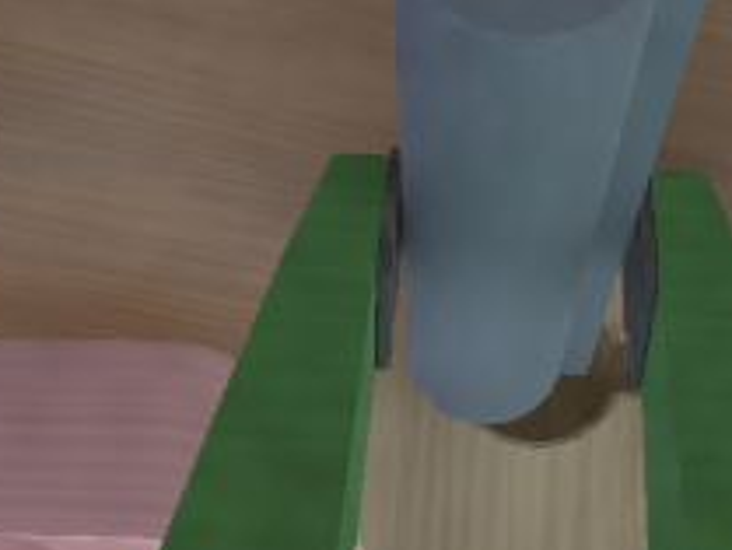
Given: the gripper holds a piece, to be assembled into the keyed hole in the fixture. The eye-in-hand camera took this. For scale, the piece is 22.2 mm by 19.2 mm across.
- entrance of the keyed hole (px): [535, 359]
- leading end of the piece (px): [484, 351]
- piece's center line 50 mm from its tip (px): [502, 188]
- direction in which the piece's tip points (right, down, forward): [0.01, 0.38, 0.92]
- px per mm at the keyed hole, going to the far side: 7.5
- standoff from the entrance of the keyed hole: 3.2 mm
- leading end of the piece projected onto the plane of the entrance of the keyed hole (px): [483, 359]
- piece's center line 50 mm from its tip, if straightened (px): [503, 187]

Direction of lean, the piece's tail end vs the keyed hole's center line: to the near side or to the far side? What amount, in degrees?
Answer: near side, 0.1 degrees

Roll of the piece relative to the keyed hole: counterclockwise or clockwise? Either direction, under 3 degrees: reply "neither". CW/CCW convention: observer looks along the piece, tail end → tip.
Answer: neither

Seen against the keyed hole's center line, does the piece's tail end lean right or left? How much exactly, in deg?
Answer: left, 0.1 degrees
